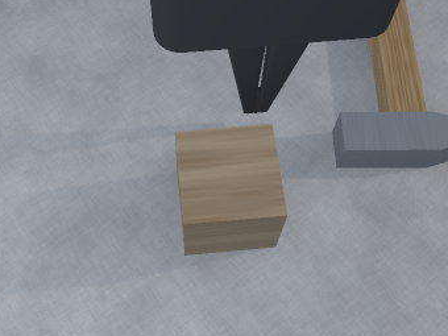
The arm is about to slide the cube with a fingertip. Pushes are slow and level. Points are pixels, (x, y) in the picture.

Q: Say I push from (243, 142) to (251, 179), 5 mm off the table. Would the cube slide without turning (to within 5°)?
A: No
